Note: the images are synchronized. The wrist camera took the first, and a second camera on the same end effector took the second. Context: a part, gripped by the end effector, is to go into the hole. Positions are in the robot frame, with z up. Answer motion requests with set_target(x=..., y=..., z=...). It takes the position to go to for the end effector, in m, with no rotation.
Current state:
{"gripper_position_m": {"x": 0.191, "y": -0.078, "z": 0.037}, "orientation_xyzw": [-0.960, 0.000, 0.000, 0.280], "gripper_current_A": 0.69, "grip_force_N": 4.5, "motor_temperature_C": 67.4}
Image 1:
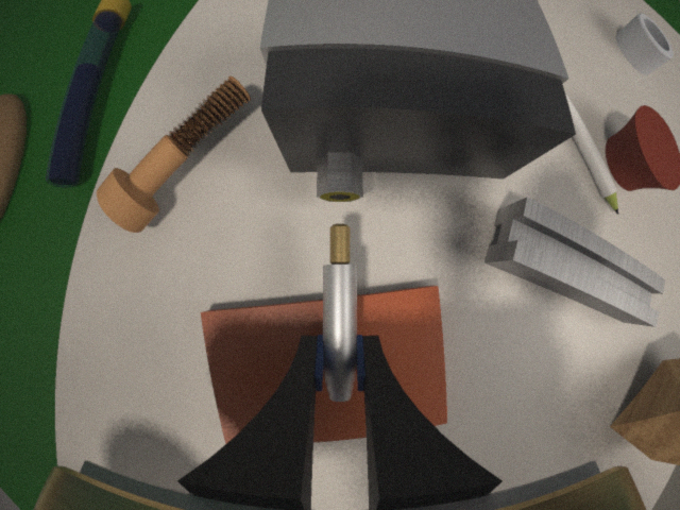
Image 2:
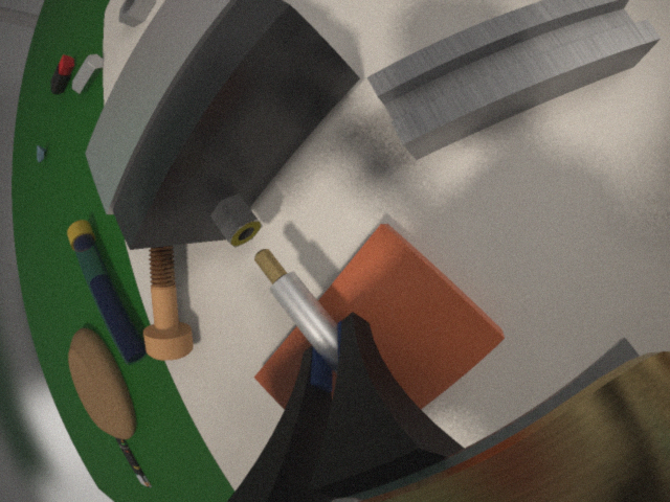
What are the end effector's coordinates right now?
{"x": 0.191, "y": -0.078, "z": 0.037}
